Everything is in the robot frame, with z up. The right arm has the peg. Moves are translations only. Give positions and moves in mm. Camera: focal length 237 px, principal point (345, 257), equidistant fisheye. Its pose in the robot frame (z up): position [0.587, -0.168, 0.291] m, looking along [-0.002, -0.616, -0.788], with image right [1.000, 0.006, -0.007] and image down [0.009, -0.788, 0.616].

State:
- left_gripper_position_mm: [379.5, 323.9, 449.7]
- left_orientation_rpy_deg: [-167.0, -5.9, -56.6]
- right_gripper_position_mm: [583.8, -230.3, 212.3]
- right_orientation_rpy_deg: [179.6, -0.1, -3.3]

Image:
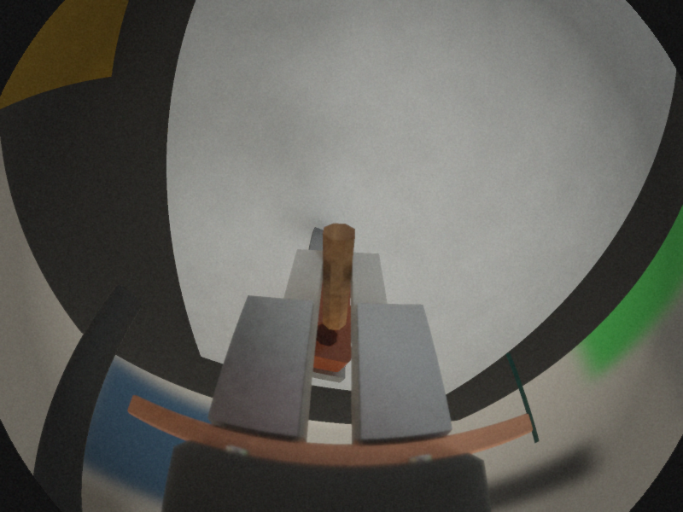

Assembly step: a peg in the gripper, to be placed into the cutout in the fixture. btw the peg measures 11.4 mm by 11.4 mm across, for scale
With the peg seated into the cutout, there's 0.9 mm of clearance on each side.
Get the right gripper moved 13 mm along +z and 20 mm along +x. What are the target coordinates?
[603.8, -230.3, 225.3]

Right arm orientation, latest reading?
[179.6, -0.1, -3.3]

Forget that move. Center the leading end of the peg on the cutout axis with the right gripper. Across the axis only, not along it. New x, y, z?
[583.4, -230.1, 214.2]
